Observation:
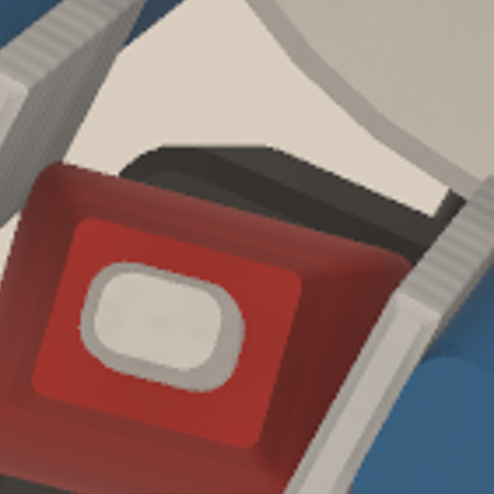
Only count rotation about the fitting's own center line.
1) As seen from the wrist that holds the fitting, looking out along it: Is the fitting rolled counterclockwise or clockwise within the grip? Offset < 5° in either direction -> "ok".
Clockwise

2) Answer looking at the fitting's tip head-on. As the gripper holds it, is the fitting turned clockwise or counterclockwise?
Counterclockwise

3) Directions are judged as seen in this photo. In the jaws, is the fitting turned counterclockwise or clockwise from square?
Counterclockwise

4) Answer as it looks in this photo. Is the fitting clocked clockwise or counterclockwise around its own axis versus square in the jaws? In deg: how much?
14° counterclockwise
